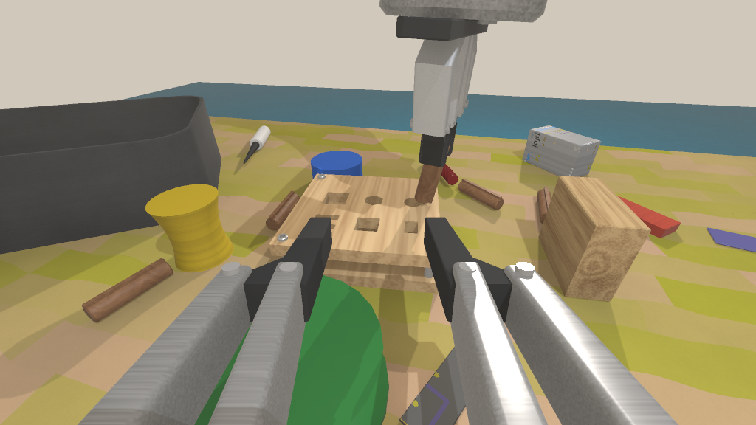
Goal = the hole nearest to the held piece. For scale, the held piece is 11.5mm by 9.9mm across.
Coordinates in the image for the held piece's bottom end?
(421, 199)
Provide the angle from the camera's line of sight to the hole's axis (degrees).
60
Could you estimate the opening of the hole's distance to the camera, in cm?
19.7 cm
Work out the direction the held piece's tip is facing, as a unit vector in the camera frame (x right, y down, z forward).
[-0.15, 0.79, 0.60]
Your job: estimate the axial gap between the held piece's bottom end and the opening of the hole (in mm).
2.4
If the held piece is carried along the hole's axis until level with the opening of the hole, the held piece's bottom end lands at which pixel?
(421, 202)
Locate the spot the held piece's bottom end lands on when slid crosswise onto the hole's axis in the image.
(412, 199)
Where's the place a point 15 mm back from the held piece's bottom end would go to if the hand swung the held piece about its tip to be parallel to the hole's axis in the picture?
(423, 178)
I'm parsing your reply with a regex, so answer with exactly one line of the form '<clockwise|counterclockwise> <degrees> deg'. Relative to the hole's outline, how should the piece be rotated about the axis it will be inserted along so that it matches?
counterclockwise 15 deg
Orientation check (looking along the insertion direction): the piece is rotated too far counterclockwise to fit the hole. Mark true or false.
False
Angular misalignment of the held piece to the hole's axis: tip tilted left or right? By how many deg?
10° left
